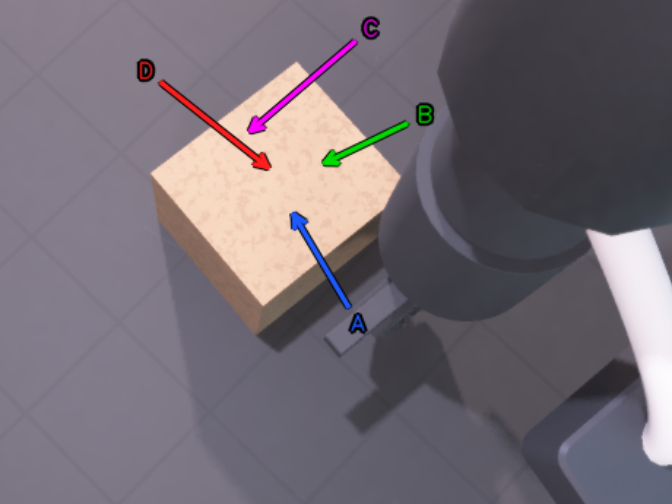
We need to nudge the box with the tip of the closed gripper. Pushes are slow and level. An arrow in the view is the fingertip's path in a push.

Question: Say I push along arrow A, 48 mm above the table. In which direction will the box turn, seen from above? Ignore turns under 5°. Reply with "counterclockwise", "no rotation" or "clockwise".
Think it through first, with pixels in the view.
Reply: The push goes from (348, 306) to (293, 214).
In the view, it goes mostly up.
The center of mass is at (275, 204). Projected to the push's height, it's at (278, 188).
The push's line passes through the center of mass.
Pushing up, through the center of mass, slides it with almost no turn.
Answer: no rotation
